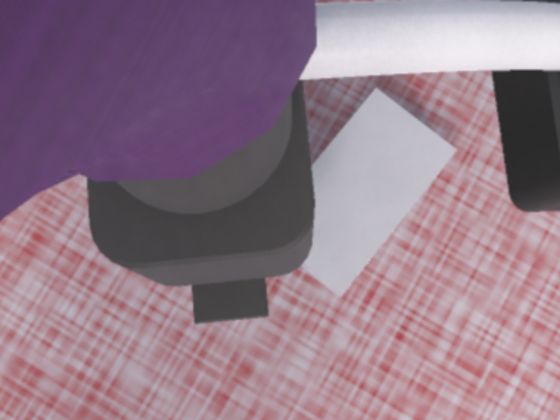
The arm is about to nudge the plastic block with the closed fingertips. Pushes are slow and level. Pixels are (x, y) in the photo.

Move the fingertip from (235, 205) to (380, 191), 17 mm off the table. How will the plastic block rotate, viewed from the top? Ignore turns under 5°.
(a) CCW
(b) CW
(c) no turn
a
